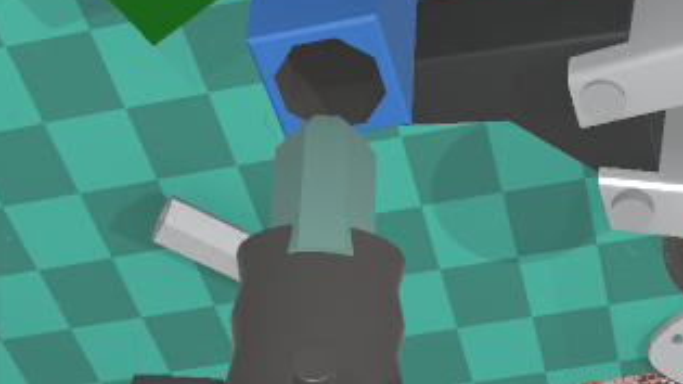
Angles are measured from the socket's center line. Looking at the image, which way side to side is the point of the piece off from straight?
Left

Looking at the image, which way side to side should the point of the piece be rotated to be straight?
Right

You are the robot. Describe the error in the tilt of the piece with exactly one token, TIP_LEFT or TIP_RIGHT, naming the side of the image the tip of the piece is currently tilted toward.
TIP_LEFT

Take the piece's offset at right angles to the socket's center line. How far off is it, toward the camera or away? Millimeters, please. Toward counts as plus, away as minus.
-1.4 mm

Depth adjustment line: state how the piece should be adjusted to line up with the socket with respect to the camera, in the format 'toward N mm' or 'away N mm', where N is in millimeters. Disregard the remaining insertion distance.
toward 1.4 mm

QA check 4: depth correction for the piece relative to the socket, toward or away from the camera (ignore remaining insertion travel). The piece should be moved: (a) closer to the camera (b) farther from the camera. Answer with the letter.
a
